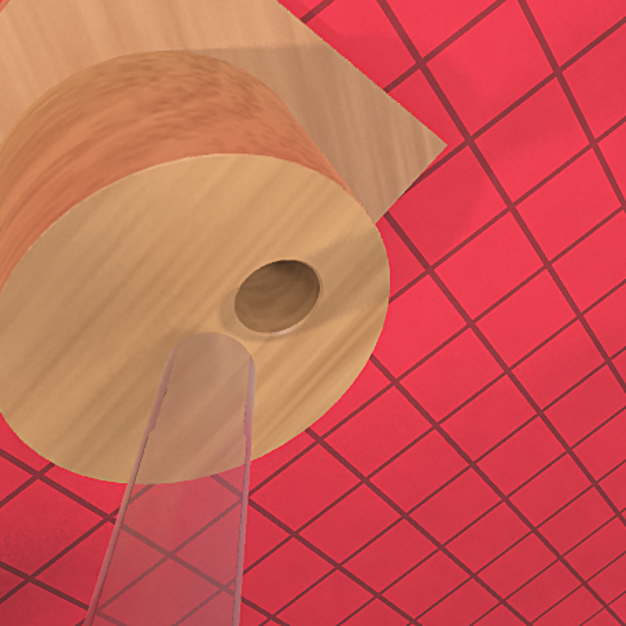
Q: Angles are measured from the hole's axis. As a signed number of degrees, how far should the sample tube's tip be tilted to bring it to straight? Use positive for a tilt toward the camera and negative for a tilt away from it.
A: +23°
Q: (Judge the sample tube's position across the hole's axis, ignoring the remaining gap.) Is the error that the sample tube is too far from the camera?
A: No
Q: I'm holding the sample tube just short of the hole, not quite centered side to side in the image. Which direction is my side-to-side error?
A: Leftward.
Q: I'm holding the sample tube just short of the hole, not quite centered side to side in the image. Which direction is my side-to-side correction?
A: Rightward.
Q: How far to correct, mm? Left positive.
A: -19.6 mm
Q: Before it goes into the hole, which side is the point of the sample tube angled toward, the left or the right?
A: It's angled toward the right.
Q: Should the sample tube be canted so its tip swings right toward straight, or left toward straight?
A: Left
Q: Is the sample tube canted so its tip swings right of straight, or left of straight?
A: Right
